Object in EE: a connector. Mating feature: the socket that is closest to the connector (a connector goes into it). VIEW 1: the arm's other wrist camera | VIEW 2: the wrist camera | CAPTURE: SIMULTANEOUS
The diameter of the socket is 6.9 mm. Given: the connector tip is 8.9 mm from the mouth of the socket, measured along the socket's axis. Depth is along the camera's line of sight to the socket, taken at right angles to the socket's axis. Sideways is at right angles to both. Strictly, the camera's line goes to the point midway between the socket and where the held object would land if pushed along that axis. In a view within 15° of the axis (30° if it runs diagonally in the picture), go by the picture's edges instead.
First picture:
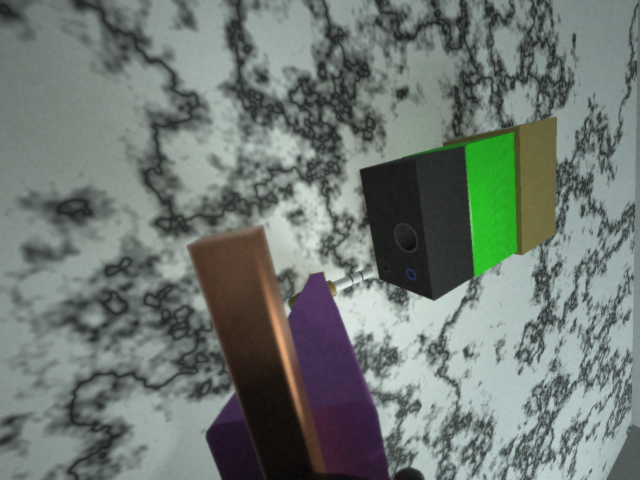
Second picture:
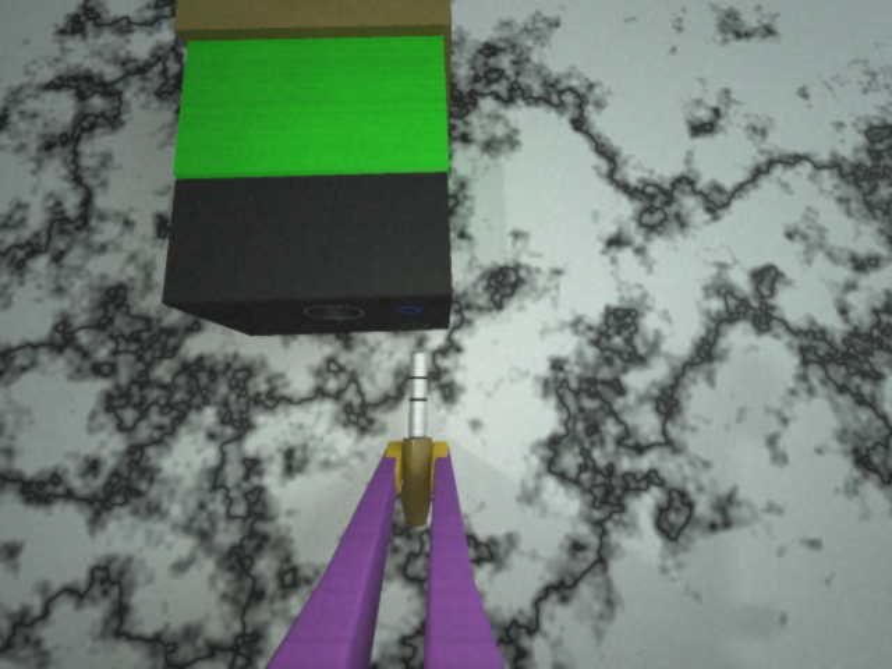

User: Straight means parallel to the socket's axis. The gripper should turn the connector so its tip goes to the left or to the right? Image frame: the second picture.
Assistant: So the tip goes to the left.
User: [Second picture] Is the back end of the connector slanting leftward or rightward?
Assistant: It slants leftward.
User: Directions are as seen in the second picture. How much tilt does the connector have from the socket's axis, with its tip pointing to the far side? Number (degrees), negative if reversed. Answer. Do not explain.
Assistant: 0
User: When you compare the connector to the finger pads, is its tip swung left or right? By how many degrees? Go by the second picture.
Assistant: 0°
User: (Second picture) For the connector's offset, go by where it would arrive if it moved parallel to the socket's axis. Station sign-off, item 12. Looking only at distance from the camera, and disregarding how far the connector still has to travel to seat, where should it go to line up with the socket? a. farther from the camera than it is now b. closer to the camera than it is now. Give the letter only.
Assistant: b
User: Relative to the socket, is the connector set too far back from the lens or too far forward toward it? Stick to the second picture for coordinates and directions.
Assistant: Too far back from the lens, 2.4 mm.
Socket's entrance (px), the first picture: (384, 265)
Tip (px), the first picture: (371, 271)
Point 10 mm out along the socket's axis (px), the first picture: (372, 271)
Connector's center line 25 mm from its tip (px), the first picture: (339, 285)
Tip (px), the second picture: (418, 351)
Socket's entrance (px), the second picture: (415, 326)
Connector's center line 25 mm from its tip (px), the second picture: (417, 423)
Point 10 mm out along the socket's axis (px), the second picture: (415, 353)
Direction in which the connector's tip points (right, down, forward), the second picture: [0.00, -0.98, 0.19]
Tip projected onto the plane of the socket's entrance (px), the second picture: (418, 327)
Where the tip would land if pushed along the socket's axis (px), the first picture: (382, 266)
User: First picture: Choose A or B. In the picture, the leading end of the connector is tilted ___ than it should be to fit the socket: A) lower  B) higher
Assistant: A
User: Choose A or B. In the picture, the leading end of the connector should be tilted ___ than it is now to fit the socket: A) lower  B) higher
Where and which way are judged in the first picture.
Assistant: B
